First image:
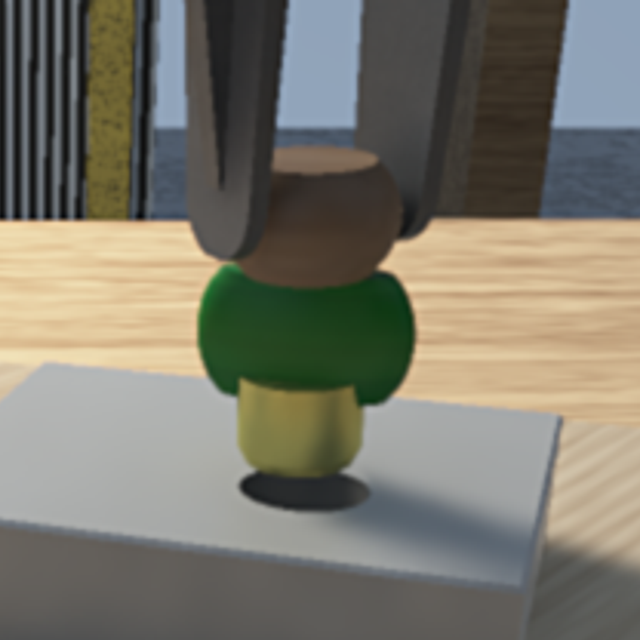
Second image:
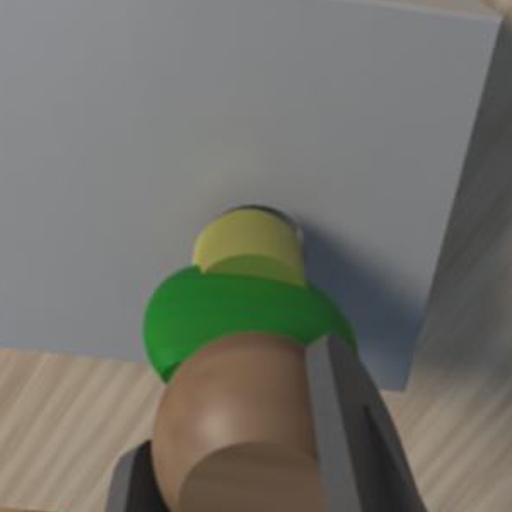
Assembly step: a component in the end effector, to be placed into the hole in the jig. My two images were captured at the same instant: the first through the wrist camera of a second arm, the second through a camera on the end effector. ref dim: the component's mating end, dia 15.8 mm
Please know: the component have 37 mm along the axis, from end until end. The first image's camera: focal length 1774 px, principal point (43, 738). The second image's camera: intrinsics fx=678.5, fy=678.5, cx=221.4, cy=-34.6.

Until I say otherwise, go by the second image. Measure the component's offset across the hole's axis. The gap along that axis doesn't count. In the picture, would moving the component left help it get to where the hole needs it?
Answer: No

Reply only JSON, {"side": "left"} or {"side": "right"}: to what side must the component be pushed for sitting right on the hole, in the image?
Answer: {"side": "right"}

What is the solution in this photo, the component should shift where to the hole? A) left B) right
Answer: B

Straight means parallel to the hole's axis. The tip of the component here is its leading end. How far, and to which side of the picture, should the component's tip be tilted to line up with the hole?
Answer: 2° to the left

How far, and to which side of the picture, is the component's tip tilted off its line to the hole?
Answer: 2° to the right

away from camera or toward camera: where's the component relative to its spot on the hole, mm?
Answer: toward camera, 3 mm

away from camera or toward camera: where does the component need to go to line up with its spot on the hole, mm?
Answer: away from camera, 3 mm
